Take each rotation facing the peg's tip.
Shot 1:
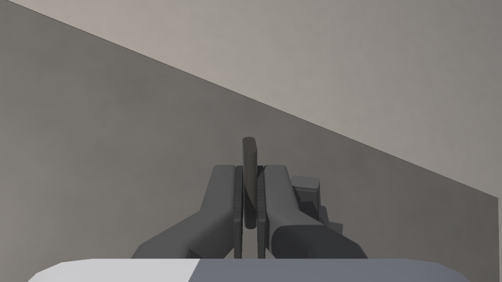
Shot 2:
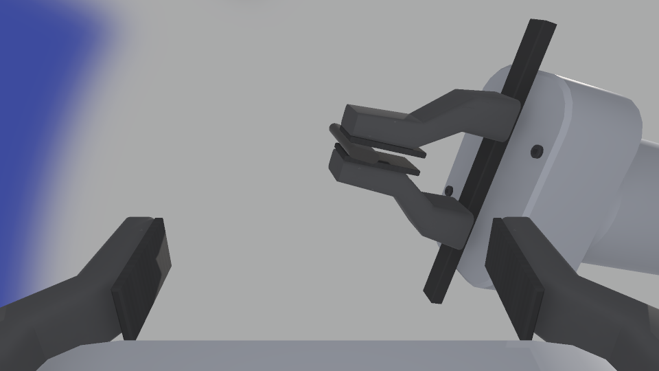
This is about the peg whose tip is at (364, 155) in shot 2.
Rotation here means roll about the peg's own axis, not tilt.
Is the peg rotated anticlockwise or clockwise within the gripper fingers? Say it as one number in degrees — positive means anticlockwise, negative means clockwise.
-4
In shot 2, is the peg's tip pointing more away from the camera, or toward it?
toward
